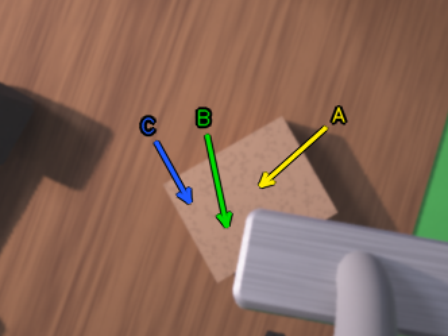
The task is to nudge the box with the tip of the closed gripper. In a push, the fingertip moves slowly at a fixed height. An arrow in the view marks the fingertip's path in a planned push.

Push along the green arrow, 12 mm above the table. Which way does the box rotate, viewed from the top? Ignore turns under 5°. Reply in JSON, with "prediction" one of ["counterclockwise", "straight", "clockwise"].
{"prediction": "counterclockwise"}
